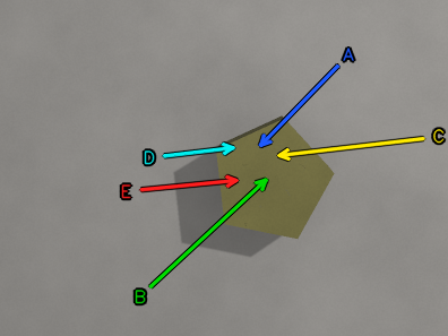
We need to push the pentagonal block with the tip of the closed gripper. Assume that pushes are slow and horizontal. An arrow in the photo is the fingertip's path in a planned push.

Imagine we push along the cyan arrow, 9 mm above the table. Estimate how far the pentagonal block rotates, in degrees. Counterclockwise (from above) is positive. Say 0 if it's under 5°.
-17
